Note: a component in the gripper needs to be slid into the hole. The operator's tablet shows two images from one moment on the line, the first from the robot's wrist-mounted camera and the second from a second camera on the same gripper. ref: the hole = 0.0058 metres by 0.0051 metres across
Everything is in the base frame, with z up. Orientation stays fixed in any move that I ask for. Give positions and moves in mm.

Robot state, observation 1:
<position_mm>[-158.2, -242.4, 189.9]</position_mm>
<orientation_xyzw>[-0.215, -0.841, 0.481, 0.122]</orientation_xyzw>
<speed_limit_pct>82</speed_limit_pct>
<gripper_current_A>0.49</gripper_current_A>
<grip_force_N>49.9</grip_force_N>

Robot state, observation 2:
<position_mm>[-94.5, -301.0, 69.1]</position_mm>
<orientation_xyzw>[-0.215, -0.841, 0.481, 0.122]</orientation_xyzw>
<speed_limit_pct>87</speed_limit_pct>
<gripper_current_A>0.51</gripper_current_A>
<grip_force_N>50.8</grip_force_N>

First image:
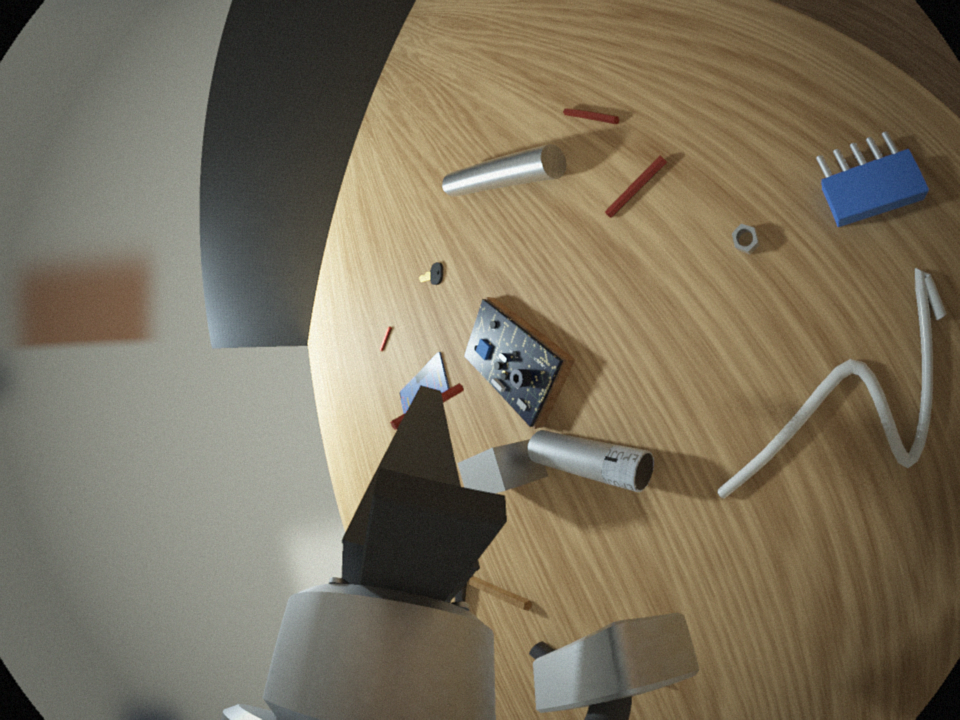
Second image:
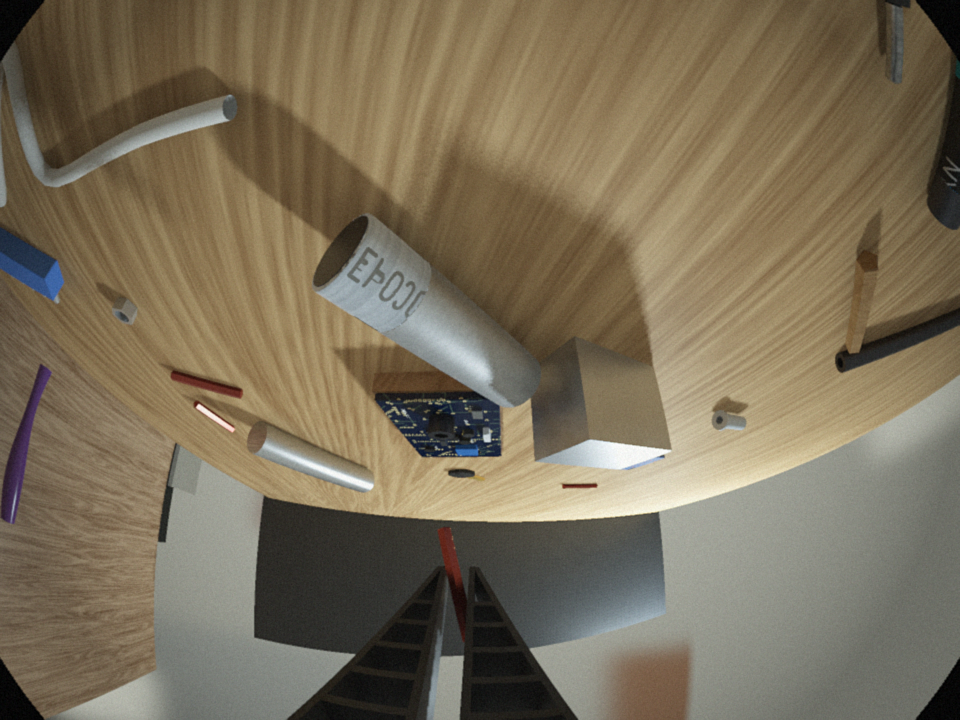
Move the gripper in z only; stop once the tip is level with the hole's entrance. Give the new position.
[-94.5, -301.0, 34.6]

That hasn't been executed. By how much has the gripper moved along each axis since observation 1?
[63.7, -58.6, -120.8]
